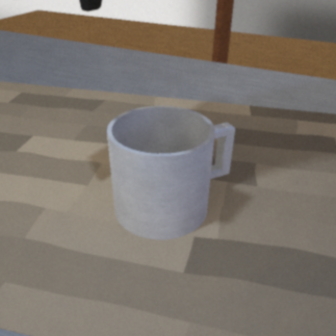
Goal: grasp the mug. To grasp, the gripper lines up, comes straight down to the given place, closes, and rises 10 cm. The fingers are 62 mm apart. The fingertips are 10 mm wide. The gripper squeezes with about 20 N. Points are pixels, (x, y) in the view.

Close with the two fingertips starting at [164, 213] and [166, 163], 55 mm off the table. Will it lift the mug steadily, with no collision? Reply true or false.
true
